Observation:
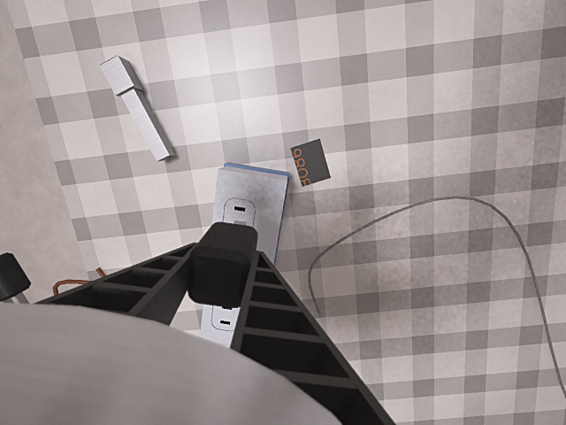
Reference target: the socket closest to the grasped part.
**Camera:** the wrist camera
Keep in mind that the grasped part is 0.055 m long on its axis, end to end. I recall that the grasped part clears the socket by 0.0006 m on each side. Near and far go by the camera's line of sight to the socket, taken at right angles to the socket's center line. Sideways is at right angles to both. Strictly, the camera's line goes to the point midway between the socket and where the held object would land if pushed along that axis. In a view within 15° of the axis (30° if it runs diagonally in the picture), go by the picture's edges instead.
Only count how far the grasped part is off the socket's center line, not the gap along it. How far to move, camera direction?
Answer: 4.3 mm away from the camera.
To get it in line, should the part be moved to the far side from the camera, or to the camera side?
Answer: To the far side from the camera, 4.3 mm.
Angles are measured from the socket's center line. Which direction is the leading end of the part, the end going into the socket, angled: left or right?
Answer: left
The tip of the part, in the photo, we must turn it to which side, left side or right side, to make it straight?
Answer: right
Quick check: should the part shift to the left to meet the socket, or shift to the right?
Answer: It should shift to the left.
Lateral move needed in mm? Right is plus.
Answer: -5.2 mm
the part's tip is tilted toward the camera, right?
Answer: yes
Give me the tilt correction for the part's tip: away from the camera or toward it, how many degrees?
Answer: Away from the camera, 2°
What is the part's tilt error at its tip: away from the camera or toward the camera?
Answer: The tip is off by 2° toward the camera.
